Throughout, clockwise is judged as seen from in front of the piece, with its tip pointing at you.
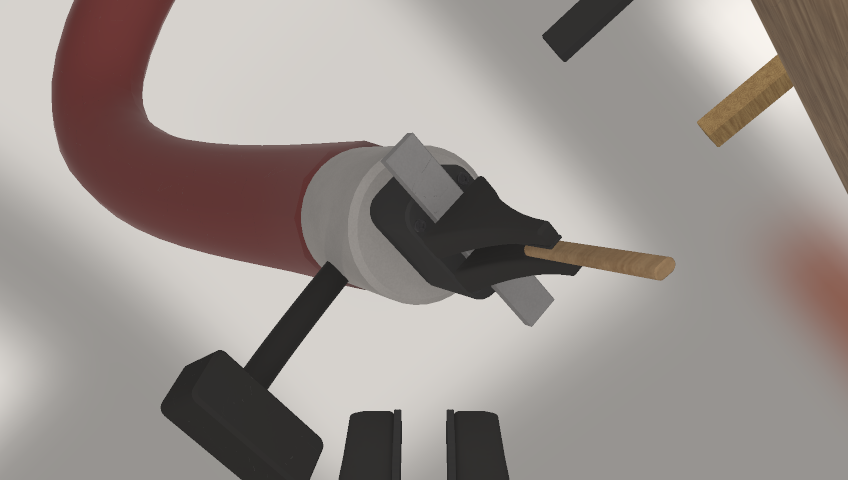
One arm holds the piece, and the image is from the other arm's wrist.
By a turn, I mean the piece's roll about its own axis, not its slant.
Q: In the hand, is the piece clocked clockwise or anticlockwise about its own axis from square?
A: Clockwise
